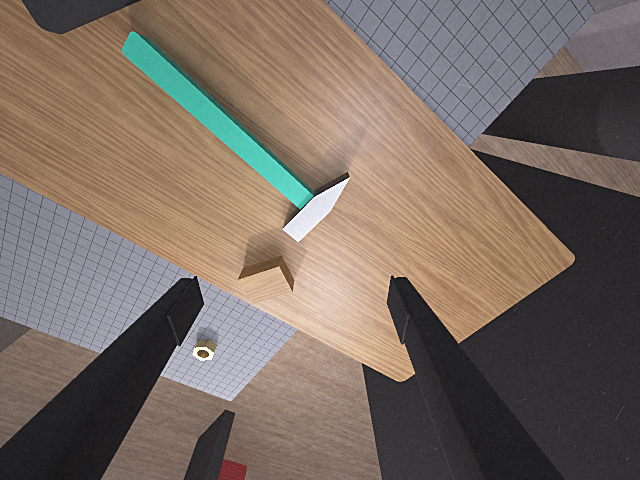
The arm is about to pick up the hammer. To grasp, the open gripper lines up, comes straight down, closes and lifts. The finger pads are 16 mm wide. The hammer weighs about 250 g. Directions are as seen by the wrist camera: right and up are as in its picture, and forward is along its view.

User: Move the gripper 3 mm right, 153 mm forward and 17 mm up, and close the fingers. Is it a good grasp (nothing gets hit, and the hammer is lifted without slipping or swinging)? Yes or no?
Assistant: No

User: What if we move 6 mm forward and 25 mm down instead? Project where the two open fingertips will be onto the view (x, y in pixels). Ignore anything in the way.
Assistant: (207, 339) and (385, 338)

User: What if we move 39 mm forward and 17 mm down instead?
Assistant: (231, 306) and (371, 305)

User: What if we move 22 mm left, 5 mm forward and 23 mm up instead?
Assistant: (158, 238) and (338, 238)
